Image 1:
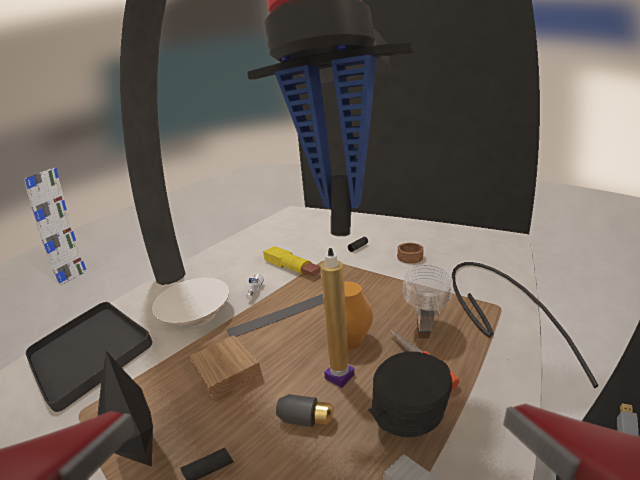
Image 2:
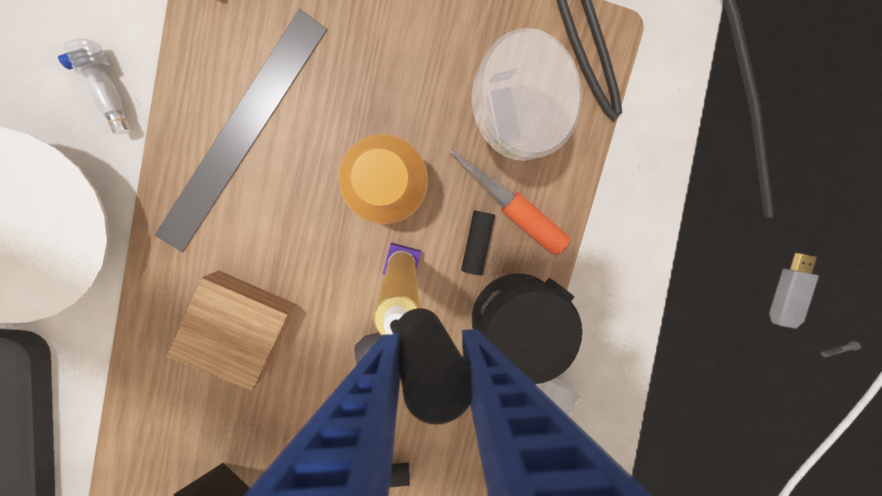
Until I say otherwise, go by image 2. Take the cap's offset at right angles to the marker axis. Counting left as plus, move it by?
7 mm

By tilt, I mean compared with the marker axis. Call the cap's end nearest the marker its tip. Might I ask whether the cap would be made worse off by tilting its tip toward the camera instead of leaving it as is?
No

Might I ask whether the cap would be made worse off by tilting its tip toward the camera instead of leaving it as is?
No

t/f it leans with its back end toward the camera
true

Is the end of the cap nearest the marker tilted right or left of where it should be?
left

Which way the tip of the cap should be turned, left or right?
It should be turned to the right.

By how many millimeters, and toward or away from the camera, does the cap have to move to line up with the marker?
4 mm away from the camera.

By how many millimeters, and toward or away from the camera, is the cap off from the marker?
4 mm toward the camera.

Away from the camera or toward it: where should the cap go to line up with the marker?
Away from it
